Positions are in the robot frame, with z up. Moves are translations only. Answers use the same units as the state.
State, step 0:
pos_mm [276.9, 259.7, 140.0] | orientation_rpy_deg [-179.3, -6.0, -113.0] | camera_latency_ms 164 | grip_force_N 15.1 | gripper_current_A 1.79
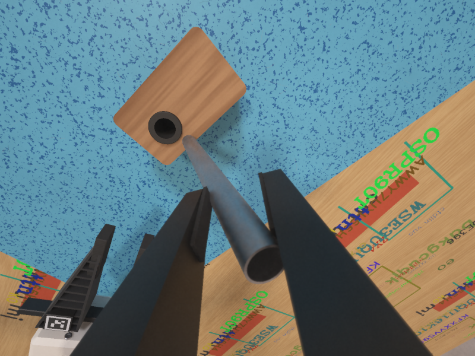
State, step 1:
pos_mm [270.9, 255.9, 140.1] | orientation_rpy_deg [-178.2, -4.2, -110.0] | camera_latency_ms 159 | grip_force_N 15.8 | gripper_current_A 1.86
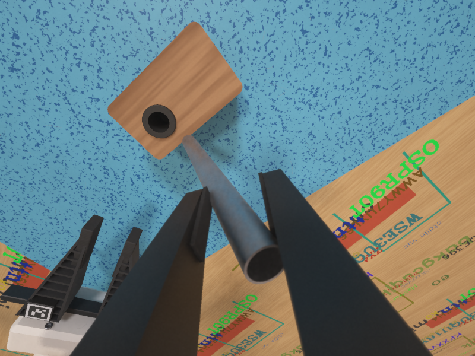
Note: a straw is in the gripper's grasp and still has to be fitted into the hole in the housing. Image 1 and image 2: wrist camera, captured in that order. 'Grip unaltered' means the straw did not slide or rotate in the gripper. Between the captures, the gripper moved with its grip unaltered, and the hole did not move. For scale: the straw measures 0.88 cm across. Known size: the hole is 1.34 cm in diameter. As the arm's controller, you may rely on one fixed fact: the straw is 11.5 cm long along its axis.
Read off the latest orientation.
[-178.2, -4.2, -110.0]

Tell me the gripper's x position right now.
270.9

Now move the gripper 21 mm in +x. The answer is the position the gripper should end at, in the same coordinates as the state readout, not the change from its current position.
[291.9, 255.9, 140.1]

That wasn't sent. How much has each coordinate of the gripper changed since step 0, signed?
[-6.0, -3.8, 0.1]
